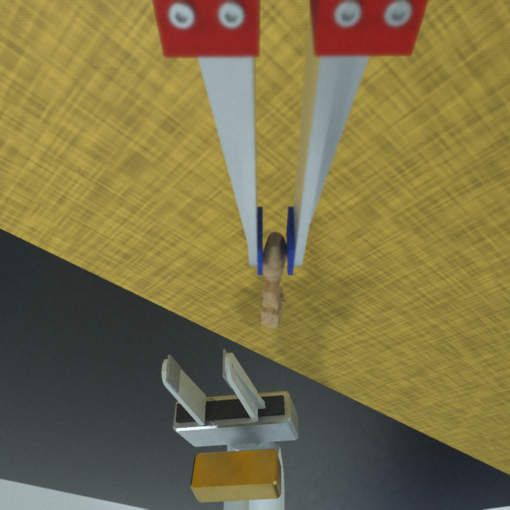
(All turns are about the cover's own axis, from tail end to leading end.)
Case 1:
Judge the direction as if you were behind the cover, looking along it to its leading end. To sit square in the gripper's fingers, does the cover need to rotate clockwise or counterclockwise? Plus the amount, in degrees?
Counterclockwise, 15°
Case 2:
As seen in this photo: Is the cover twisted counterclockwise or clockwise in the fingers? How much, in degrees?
Clockwise, 15°
